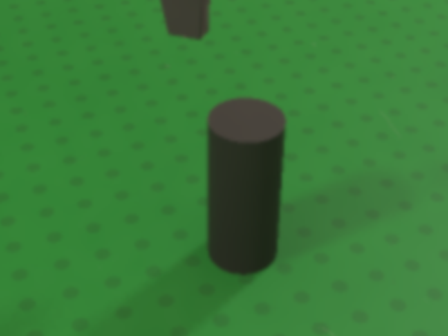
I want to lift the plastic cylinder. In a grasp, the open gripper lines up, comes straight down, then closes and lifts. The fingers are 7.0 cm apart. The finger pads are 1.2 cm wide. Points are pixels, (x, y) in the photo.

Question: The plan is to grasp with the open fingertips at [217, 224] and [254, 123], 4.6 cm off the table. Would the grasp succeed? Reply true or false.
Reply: true
